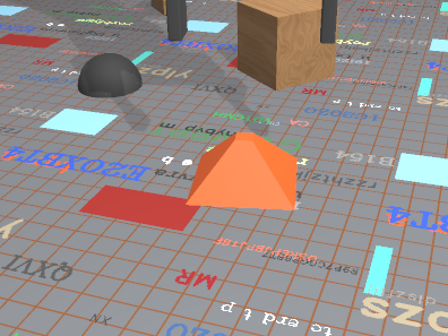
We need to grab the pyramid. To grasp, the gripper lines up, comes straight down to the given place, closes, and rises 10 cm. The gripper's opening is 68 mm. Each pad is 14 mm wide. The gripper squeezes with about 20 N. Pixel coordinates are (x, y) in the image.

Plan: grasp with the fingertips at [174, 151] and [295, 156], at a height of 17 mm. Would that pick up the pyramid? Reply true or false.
false
